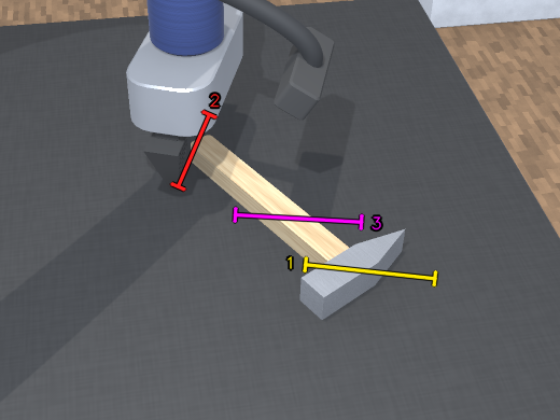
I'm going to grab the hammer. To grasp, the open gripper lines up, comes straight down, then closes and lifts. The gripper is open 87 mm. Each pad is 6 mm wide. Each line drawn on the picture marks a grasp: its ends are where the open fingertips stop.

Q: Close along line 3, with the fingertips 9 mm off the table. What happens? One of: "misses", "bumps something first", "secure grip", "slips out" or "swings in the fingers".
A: swings in the fingers
